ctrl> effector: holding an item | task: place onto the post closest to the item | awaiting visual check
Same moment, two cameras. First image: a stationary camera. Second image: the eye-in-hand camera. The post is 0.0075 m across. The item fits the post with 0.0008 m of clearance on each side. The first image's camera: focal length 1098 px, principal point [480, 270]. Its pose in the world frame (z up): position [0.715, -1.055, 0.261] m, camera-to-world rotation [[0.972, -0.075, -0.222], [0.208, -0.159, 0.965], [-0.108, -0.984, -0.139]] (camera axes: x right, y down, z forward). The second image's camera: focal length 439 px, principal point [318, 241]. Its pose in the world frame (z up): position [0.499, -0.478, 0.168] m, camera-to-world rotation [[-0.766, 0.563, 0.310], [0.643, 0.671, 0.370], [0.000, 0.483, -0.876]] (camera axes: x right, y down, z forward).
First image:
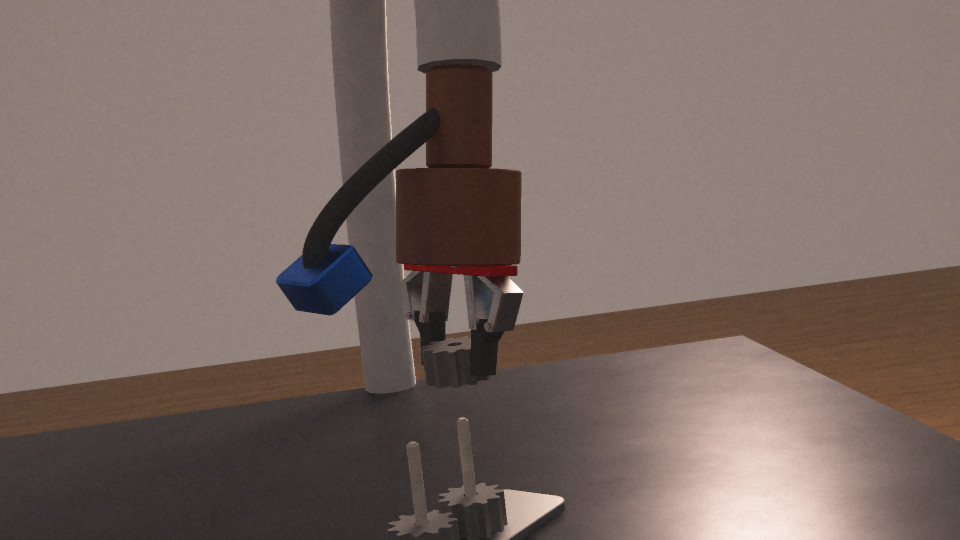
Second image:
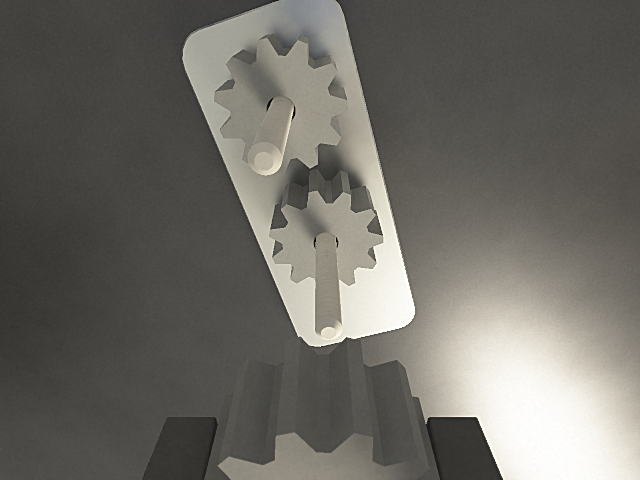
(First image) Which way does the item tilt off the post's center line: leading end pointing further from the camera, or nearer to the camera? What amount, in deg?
1° further
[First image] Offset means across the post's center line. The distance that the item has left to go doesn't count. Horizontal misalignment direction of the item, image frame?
right
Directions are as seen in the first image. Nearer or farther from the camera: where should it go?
farther
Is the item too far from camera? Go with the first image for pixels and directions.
No
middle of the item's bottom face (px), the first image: [459, 378]
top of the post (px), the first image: [462, 418]
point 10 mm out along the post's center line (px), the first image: [460, 402]
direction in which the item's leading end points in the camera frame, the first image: [0.13, 0.98, 0.16]
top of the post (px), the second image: [328, 333]
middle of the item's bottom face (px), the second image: [321, 411]
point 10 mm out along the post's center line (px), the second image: [329, 360]
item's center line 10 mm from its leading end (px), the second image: [321, 452]
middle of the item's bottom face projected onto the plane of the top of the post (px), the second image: [321, 332]
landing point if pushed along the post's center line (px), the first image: [463, 419]
